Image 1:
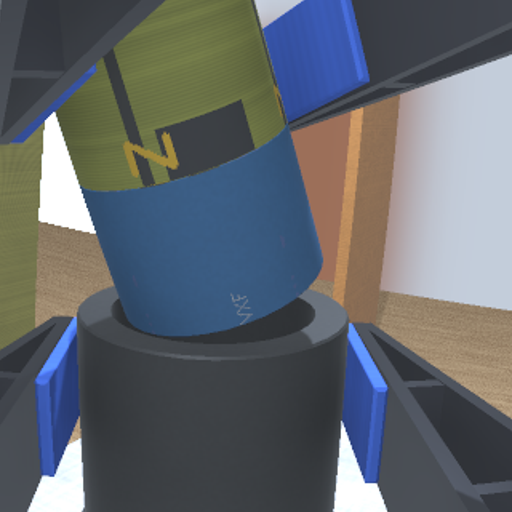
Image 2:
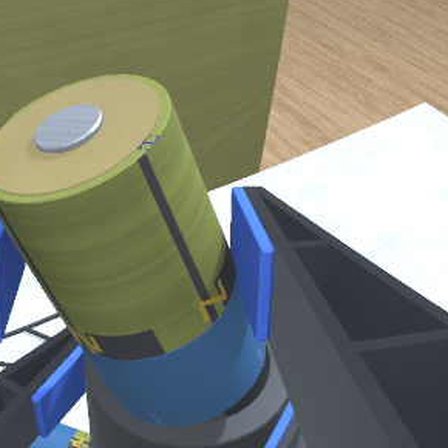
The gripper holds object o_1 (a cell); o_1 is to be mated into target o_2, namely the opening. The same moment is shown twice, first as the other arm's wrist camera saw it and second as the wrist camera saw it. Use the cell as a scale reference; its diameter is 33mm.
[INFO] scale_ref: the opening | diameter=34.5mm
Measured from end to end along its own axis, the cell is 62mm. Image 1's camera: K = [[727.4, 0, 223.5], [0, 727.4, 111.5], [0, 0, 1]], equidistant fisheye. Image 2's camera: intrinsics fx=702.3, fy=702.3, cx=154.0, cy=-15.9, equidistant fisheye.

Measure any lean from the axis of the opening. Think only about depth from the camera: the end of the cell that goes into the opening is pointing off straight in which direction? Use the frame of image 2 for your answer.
Away from the camera
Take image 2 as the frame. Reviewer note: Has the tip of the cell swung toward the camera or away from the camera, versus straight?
The tip has swung 2° away from the camera.
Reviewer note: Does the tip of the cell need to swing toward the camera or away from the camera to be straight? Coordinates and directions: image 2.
The tip needs to swing 2° toward the camera.
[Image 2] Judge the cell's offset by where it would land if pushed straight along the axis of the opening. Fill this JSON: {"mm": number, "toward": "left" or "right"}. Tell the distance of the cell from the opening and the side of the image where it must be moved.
{"mm": 0.6, "toward": "right"}
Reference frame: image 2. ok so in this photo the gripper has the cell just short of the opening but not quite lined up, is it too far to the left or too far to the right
too far to the left
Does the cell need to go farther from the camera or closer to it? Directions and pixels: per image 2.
Farther from the camera, by 5.1 mm.
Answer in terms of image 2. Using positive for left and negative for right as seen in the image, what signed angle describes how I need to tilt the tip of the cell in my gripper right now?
20°
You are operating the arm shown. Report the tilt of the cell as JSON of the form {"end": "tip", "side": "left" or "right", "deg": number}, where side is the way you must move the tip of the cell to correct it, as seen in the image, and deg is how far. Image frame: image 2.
{"end": "tip", "side": "left", "deg": 20}
